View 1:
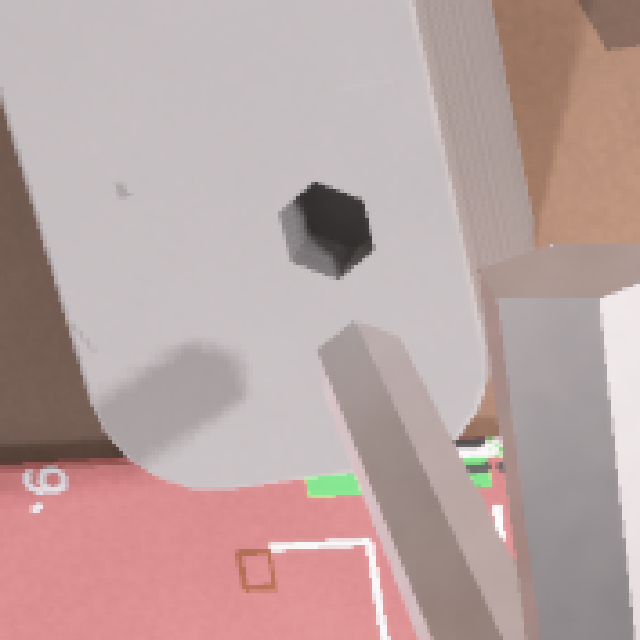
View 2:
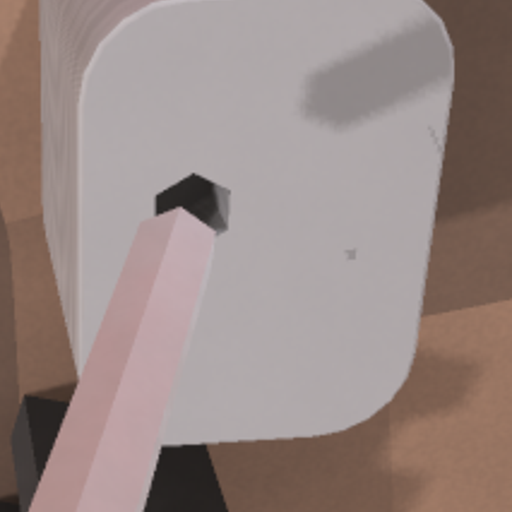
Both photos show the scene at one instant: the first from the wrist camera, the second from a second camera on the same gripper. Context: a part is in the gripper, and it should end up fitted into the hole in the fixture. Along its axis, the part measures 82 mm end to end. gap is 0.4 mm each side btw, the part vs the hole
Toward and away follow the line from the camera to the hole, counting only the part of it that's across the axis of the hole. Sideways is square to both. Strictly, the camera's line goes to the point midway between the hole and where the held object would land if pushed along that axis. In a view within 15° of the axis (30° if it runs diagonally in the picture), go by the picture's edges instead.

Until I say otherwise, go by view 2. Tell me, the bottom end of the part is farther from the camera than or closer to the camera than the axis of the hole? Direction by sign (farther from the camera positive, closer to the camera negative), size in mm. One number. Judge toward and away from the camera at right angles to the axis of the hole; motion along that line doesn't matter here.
-6
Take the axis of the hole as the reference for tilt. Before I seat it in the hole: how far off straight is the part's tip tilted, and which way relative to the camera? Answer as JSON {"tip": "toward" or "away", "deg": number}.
{"tip": "away", "deg": 8}
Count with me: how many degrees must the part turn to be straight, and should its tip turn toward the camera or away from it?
8 degrees, toward the camera.
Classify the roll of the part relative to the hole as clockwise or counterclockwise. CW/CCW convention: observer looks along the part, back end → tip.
clockwise
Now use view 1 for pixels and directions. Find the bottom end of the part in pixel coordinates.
[361, 364]
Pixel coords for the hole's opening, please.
[326, 231]
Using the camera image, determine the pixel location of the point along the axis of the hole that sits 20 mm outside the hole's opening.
[267, 322]
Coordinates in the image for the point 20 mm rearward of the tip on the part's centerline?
[407, 468]
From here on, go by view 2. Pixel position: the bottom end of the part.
[176, 244]
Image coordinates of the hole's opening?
[191, 212]
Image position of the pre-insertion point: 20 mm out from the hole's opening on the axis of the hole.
[241, 330]
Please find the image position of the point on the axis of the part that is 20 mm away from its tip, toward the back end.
[131, 379]
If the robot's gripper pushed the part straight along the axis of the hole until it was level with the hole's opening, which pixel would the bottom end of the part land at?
[143, 160]
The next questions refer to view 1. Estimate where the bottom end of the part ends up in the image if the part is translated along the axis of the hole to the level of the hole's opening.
[398, 291]
